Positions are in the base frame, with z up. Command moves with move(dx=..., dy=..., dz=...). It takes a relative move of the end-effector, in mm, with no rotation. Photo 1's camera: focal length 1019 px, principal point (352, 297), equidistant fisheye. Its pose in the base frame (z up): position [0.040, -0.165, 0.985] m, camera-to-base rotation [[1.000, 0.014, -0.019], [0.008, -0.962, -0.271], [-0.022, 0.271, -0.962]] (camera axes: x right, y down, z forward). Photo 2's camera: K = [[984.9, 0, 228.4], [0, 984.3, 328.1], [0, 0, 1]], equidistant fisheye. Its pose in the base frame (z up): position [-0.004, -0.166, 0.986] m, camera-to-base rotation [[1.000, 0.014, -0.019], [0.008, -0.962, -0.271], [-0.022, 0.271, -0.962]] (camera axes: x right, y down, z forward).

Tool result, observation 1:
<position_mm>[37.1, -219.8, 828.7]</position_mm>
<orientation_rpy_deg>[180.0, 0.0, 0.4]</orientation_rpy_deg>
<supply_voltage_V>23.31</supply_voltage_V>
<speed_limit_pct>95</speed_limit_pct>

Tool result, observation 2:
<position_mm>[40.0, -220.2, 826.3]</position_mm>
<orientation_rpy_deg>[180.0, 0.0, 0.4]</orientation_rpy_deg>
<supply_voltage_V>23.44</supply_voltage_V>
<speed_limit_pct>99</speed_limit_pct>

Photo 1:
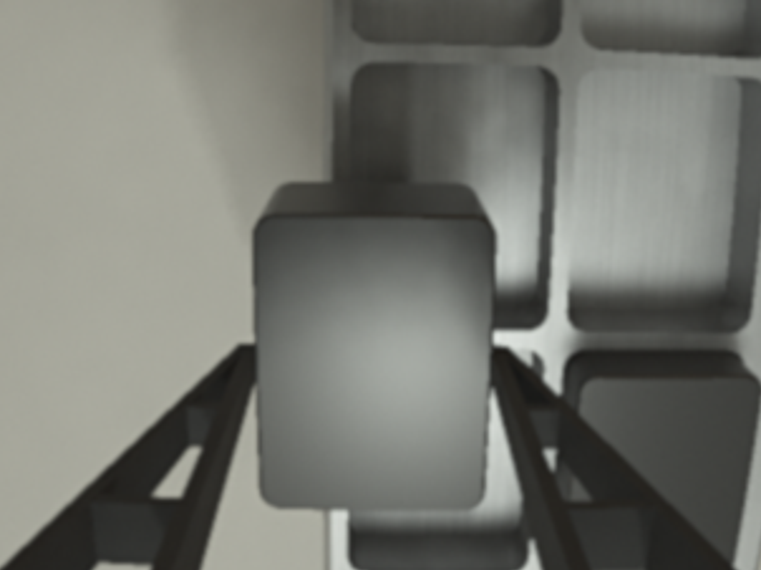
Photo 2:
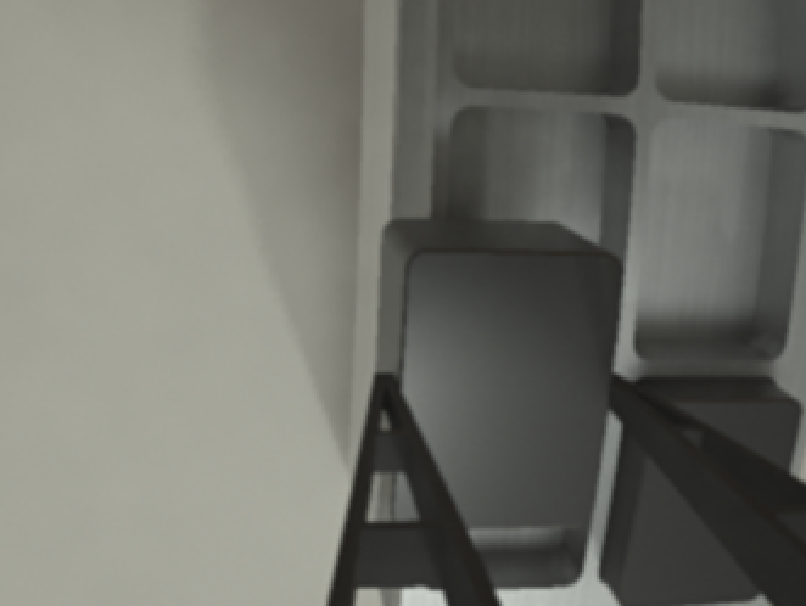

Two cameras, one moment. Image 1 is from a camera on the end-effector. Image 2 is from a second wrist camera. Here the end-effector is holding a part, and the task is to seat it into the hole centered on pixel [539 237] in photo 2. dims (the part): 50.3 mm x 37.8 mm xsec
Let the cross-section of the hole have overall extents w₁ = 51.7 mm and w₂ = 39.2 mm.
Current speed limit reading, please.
99%
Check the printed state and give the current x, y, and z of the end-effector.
[40.0, -220.2, 826.3]
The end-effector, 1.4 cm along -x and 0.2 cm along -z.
move(dx=-14.0, dy=0.0, dz=-2.0)
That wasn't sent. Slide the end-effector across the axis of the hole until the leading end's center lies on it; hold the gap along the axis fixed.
move(dx=14.7, dy=20.7, dz=0.0)
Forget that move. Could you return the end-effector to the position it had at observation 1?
move(dx=-2.9, dy=0.4, dz=2.4)
